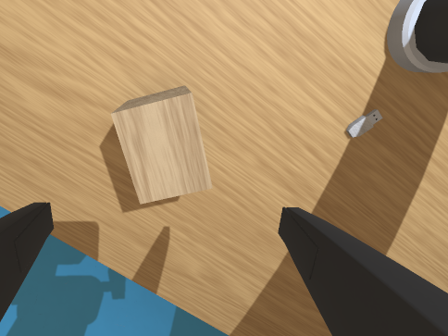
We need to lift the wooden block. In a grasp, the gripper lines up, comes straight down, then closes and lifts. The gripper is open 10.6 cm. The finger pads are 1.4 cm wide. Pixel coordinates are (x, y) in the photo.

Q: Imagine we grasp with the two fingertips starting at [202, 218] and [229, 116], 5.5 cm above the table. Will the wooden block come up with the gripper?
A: No.
